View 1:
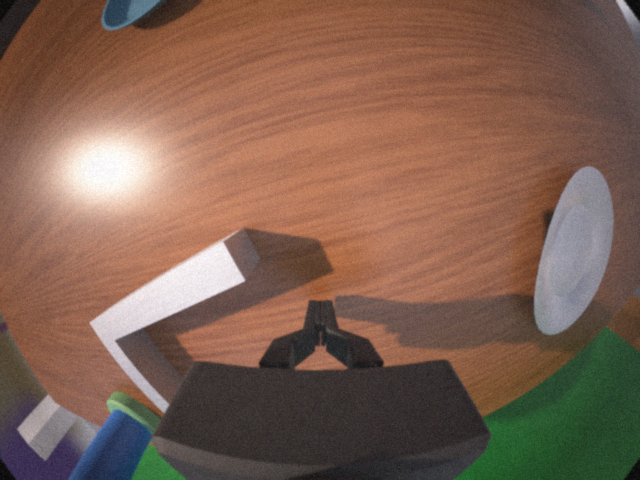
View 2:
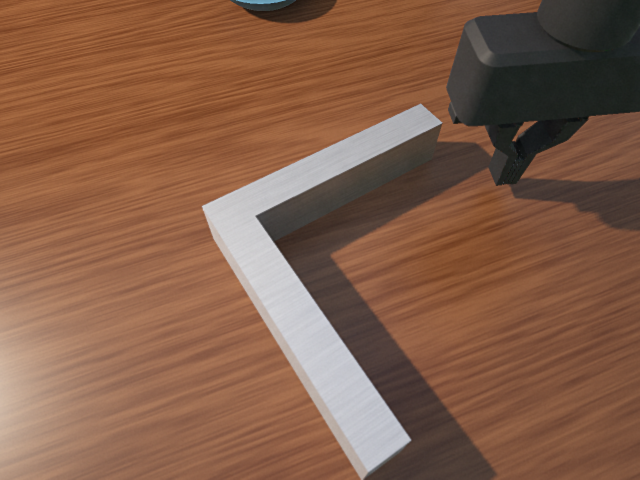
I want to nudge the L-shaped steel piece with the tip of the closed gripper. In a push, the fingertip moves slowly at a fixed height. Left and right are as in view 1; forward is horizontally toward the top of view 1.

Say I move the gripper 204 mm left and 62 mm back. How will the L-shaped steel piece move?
It slides along with almost no turn.
